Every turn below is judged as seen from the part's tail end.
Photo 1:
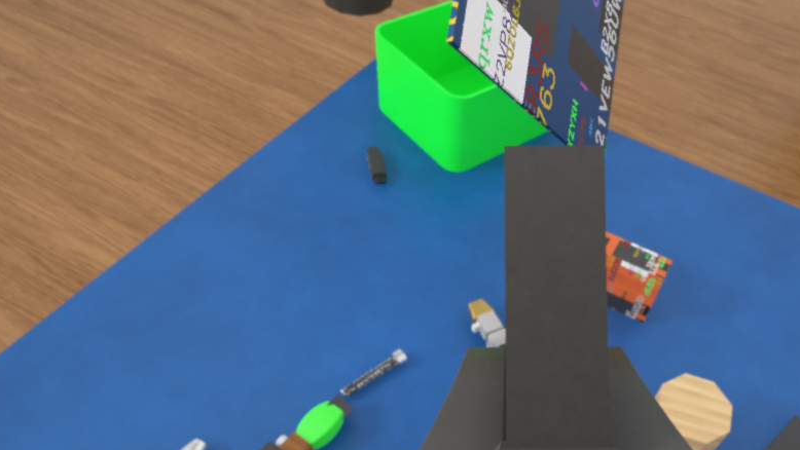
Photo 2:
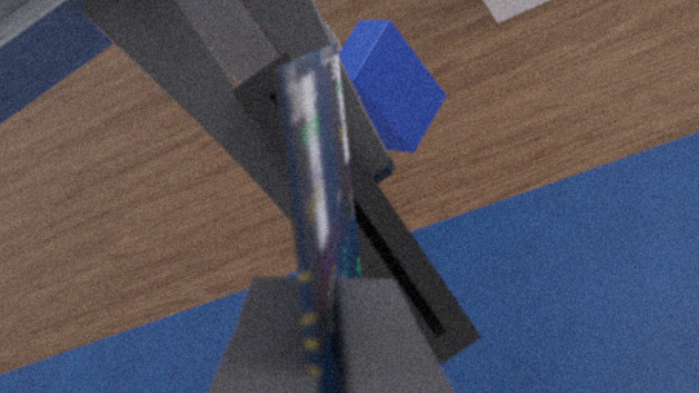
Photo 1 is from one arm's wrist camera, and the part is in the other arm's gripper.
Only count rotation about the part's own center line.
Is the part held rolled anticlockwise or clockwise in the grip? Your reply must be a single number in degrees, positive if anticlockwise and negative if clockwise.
+8
